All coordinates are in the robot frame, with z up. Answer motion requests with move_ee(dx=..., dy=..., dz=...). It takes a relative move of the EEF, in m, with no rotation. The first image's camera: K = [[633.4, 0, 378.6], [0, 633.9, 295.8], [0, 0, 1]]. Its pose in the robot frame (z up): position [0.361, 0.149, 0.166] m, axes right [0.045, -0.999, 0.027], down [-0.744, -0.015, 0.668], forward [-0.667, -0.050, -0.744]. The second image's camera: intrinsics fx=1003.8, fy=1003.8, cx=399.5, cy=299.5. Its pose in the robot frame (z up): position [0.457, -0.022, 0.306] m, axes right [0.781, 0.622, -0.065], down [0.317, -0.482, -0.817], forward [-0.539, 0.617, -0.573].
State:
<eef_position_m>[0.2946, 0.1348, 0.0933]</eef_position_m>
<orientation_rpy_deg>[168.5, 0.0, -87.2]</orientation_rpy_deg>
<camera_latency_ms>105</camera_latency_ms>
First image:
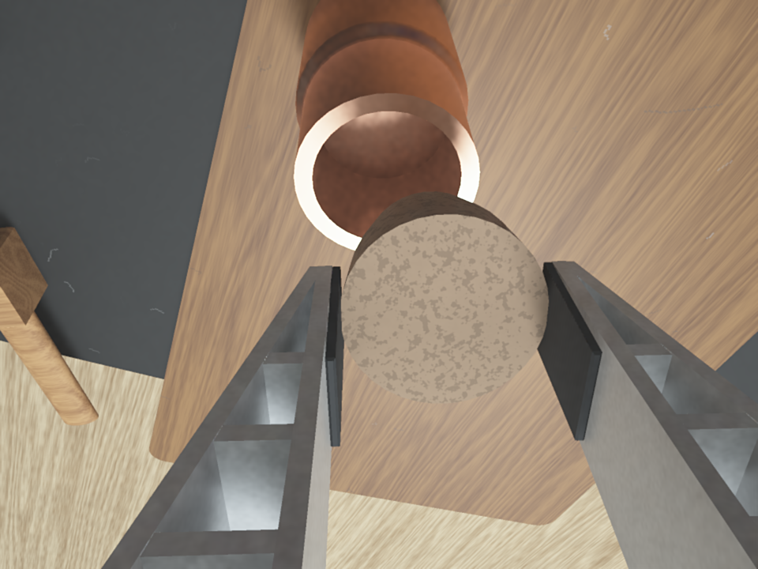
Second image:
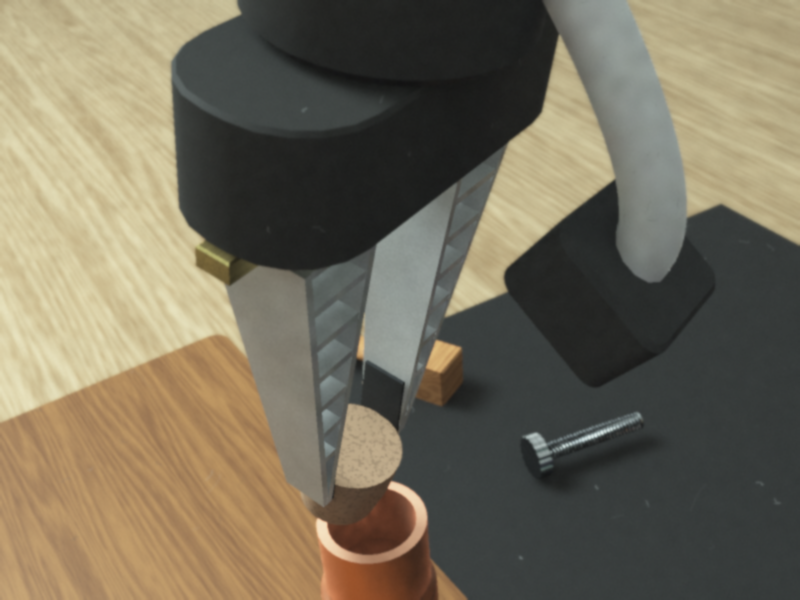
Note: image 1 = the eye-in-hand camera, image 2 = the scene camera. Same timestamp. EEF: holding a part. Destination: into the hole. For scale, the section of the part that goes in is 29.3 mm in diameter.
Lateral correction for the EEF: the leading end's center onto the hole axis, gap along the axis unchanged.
move_ee(dx=0.0057, dy=0.0077, dz=0.0000)
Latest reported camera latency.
105 ms
